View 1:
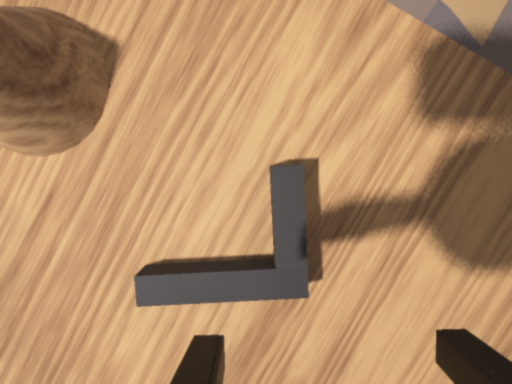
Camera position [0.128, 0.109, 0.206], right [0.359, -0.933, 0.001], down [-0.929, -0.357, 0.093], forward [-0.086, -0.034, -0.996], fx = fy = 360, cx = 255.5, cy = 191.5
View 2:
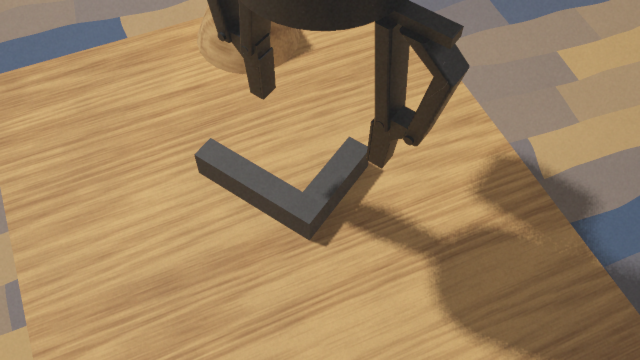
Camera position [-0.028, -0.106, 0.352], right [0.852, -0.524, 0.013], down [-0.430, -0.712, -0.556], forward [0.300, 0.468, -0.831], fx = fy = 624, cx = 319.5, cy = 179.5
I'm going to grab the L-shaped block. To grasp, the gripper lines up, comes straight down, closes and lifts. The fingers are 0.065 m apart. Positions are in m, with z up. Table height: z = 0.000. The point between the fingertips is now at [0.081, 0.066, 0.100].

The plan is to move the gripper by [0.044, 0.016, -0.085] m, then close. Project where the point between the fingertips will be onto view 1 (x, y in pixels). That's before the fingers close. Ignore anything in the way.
[299, 180]

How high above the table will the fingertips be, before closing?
0.015 m

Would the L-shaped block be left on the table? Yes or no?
No

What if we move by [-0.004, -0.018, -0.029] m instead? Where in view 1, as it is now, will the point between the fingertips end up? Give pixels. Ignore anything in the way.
[354, 333]

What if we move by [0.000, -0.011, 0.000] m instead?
[362, 359]
